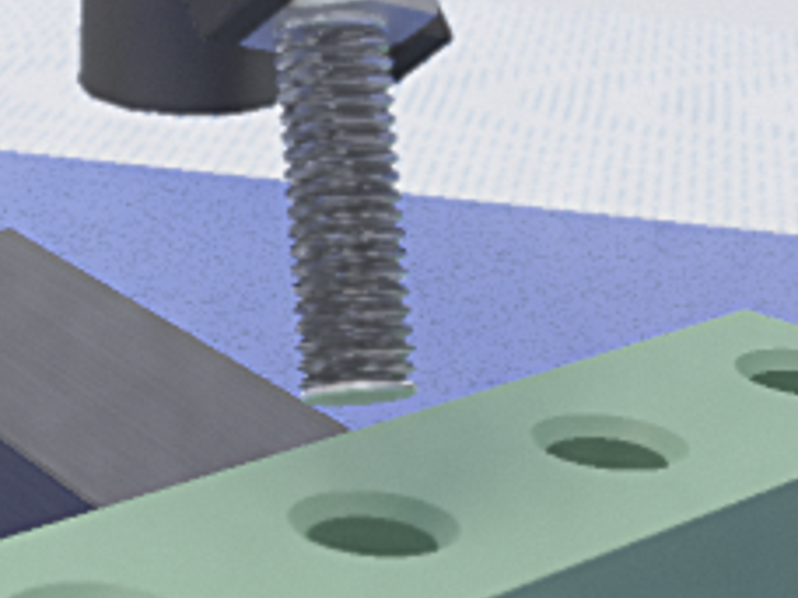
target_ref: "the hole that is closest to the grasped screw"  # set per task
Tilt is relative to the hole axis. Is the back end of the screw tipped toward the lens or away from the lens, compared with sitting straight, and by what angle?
Away from the lens, 27°

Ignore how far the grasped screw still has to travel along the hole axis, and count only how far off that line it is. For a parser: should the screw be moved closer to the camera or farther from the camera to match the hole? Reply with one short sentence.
It should be moved closer to the camera.

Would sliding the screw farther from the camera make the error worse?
Yes

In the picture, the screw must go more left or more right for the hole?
More right

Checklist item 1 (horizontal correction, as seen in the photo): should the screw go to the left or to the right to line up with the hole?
Right

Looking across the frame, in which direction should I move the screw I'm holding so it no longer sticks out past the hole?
To the right.

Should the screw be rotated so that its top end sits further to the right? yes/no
yes
